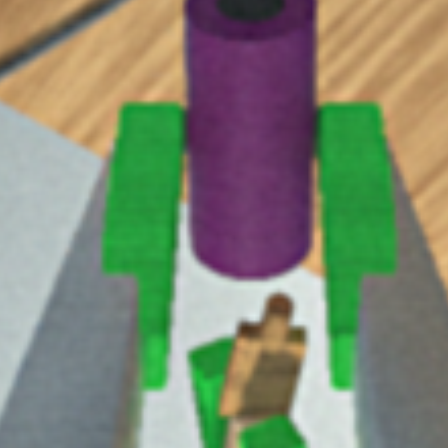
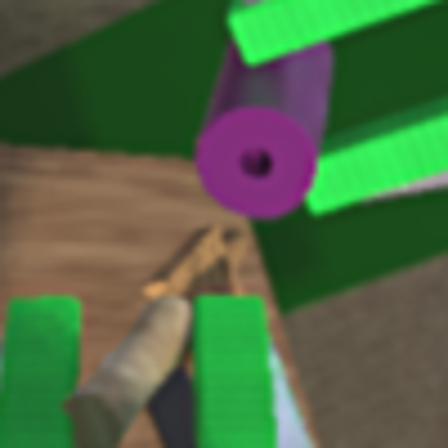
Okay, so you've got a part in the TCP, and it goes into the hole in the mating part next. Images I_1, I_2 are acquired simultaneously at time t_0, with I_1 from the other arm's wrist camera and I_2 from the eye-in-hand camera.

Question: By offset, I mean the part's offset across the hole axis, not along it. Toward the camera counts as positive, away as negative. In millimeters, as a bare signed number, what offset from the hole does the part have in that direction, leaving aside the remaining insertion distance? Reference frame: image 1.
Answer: -3.0
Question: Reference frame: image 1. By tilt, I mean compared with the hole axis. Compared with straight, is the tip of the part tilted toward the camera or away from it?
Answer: The tip is tilted 9° toward the camera.
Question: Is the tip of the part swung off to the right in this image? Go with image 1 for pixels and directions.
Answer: Yes.
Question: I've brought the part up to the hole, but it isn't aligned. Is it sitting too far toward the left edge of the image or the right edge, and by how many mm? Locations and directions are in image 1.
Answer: The right edge, 3.9 mm
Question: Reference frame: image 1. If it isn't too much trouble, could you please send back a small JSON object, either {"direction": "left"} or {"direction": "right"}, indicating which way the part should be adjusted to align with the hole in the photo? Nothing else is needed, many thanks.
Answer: {"direction": "left"}
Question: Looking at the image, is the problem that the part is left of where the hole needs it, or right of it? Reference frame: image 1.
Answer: It's right of it.
